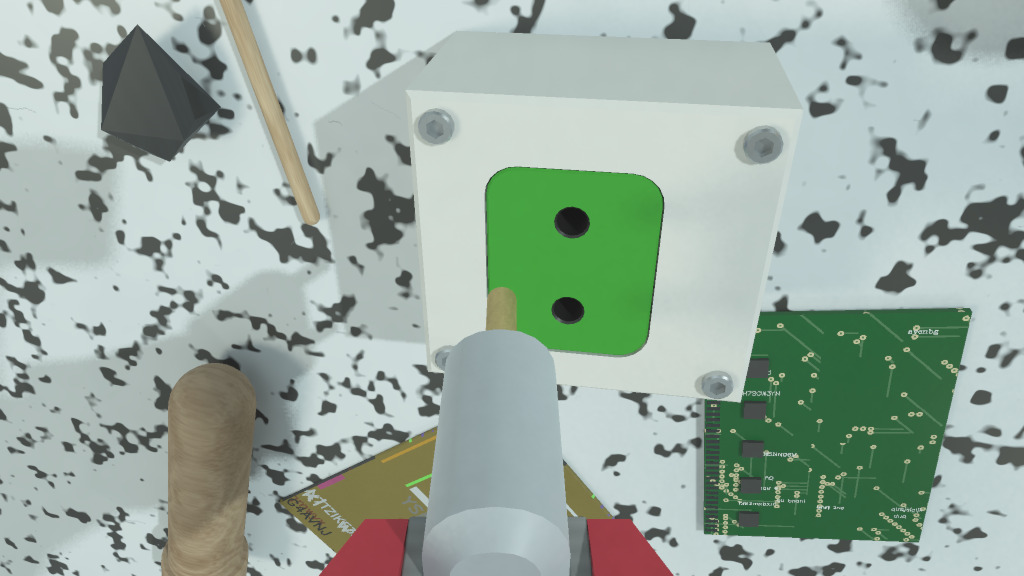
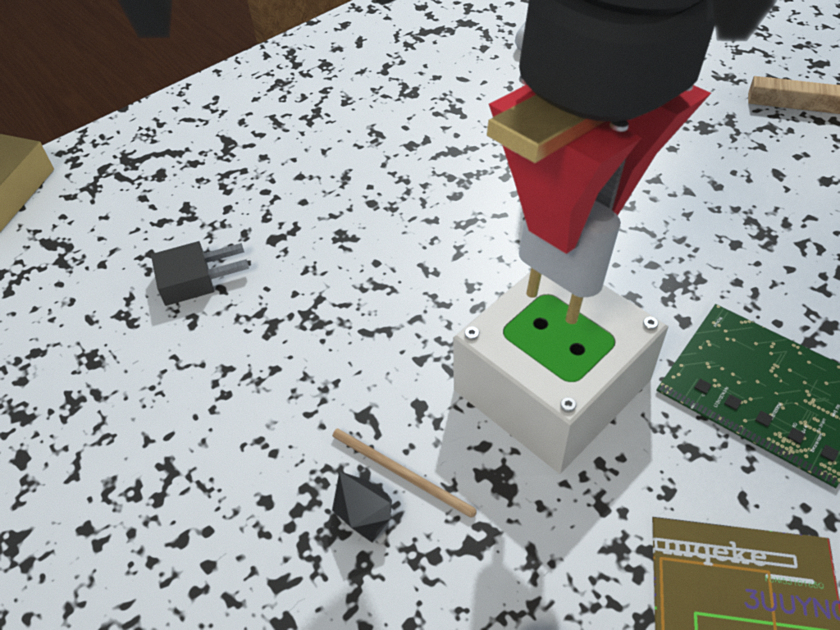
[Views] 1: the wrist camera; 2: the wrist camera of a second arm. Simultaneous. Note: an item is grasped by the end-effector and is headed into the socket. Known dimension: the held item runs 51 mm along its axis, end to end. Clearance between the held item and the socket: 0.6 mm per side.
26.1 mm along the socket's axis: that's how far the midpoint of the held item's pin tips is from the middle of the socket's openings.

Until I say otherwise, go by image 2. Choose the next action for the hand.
Tilt the item's tail end 4° left and 8° to the near side, pivoting on its tip. Move the item 4.6 mm right and 7.0 mm to the far side. Then guide it straight in.

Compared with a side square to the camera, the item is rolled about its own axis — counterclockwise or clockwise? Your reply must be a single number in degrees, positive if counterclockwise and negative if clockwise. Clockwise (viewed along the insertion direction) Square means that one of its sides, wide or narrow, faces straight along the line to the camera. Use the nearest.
-29
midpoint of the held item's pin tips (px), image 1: (502, 348)
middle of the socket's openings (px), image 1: (569, 268)
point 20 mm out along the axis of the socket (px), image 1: (558, 331)
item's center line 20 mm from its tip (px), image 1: (500, 436)
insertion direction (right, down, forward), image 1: [0.15, -0.54, 0.83]
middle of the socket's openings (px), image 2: (558, 336)
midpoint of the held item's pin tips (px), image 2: (551, 307)
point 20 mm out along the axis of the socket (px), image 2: (563, 305)
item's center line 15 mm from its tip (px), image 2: (557, 278)
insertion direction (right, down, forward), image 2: [0.04, 0.62, 0.78]
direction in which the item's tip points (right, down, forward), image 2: [-0.05, 0.71, 0.70]
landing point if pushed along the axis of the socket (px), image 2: (545, 348)
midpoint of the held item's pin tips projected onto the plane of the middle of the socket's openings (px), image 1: (525, 264)

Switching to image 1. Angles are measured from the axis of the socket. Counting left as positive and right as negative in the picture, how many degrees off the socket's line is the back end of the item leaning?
-9°

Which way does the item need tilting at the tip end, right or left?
Right
